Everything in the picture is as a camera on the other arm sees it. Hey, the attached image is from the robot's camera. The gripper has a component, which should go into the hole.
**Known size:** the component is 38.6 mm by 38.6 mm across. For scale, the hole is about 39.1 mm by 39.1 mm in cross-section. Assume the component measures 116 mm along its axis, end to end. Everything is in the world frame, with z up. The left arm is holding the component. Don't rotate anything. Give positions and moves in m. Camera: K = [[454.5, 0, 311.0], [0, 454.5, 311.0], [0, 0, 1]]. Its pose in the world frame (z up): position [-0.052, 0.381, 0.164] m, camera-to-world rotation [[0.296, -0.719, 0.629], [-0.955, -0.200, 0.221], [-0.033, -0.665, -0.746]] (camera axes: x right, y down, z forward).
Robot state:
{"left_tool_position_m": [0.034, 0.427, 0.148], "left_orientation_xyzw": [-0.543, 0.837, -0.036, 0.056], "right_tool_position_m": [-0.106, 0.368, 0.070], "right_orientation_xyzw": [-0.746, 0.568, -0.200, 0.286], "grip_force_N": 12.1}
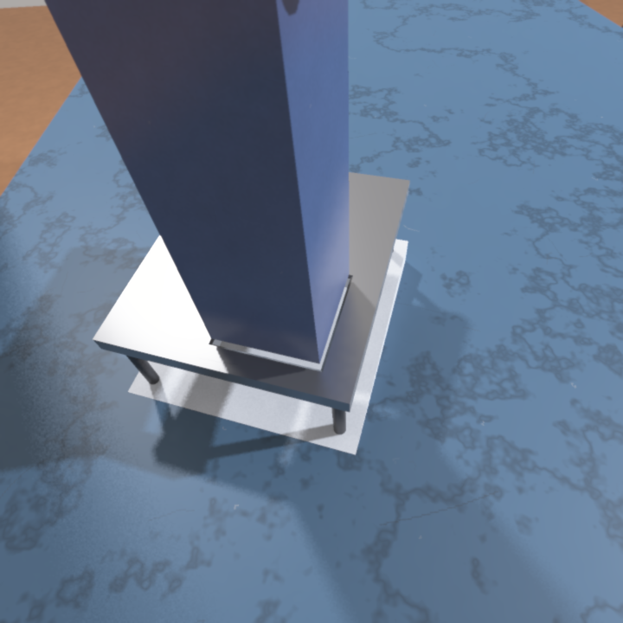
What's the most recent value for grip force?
12.1 N
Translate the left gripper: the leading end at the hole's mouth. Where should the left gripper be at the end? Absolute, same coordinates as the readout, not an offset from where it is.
[0.034, 0.427, 0.145]
